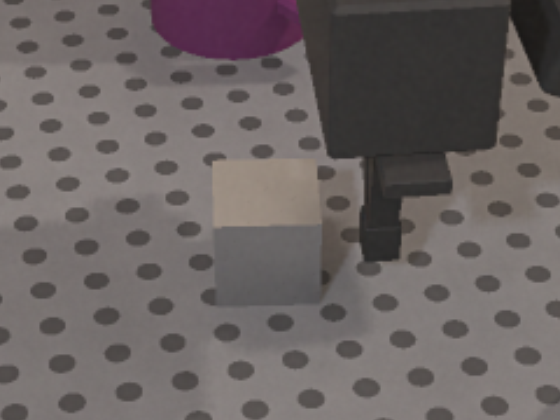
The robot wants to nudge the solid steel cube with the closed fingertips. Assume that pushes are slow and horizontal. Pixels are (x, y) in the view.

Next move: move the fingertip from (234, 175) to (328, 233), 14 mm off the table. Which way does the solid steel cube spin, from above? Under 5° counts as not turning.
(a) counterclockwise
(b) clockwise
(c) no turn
b
